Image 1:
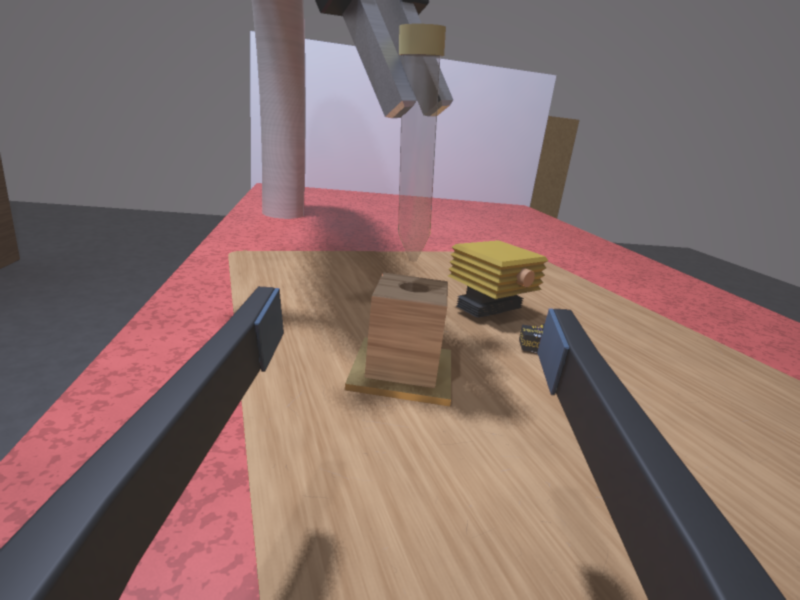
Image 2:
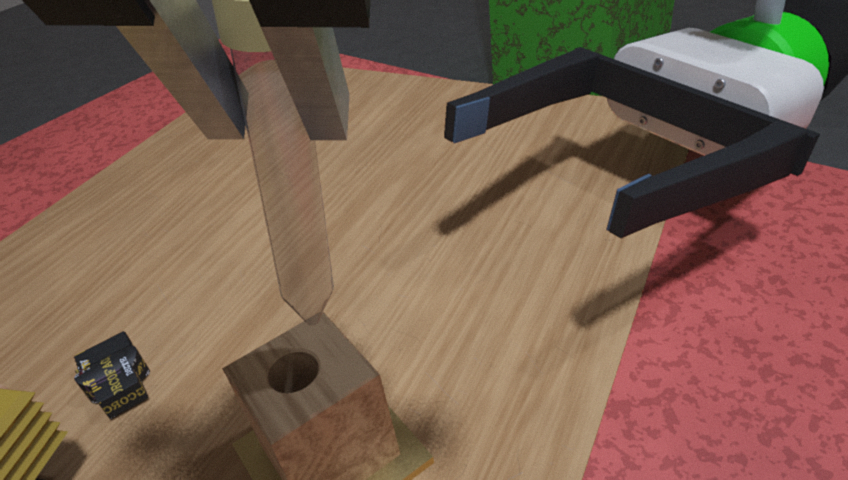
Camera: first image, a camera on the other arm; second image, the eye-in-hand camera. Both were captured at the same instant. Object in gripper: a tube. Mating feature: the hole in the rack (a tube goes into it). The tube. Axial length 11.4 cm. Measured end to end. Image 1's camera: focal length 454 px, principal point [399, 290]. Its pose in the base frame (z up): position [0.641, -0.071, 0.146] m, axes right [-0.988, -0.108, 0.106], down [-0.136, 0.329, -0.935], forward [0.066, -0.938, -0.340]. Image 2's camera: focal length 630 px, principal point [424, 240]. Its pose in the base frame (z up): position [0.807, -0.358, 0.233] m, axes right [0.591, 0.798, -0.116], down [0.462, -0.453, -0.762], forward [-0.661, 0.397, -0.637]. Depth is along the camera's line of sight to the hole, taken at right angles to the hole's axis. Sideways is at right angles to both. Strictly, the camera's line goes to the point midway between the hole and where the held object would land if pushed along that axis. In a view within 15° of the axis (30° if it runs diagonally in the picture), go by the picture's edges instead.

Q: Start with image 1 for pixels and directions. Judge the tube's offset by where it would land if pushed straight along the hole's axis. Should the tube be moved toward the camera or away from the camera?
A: away from the camera
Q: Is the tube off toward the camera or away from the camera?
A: toward the camera
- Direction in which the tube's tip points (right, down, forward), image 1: [-0.03, 0.91, 0.42]
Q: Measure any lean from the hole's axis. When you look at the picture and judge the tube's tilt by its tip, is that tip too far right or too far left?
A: The tip is too far right.
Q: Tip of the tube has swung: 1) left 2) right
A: 2
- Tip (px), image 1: [413, 260]
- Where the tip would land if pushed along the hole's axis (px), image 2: [324, 356]
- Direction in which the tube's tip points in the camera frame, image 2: [0.00, 0.77, 0.64]
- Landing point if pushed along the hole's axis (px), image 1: [409, 292]
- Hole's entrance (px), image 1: [415, 286]
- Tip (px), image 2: [312, 320]
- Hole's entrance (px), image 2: [292, 370]
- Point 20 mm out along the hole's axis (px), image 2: [278, 333]
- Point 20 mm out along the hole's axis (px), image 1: [419, 254]
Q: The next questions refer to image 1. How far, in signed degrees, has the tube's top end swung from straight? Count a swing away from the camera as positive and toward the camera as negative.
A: -5°
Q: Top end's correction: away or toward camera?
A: away
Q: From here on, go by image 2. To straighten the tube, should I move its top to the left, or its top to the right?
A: Top to the left
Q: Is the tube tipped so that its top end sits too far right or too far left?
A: right
